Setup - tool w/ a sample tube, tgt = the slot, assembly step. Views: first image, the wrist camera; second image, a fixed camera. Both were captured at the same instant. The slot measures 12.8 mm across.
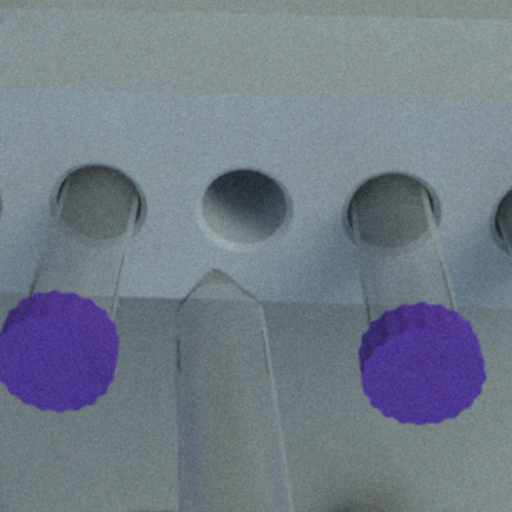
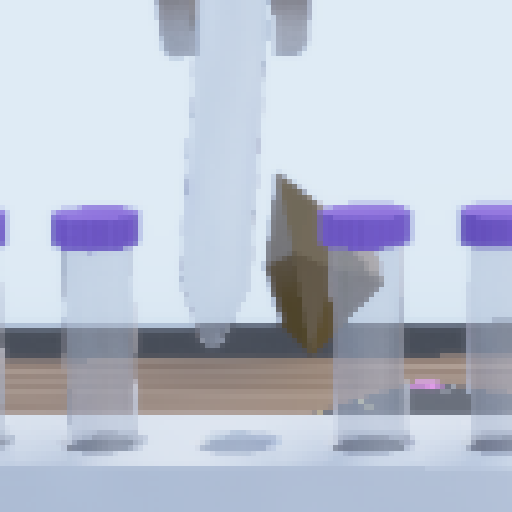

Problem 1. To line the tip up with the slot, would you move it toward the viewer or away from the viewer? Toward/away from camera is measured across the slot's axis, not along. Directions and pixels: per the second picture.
Away

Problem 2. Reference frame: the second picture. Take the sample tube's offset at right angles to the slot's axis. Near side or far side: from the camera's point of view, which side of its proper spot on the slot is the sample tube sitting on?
Near side

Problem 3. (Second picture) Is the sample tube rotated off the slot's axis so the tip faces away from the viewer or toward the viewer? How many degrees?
0 degrees

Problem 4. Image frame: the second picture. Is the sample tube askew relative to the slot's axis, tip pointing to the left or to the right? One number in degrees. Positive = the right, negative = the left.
-5

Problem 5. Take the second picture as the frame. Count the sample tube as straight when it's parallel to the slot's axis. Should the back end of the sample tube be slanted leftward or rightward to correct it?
It should be slanted leftward.
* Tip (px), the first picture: (215, 276)
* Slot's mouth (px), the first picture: (244, 210)
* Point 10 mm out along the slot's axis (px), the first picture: (242, 246)
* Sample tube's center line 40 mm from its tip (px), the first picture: (233, 488)
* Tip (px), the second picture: (210, 345)
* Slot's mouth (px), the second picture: (236, 441)
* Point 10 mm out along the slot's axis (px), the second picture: (234, 381)
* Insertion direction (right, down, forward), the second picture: [0.04, 0.98, 0.18]
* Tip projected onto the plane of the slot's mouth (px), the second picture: (213, 443)
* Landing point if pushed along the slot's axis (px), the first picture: (219, 216)

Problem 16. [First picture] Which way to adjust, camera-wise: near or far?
Near.

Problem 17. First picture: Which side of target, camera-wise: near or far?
Far.

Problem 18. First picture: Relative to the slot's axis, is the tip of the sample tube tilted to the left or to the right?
Left
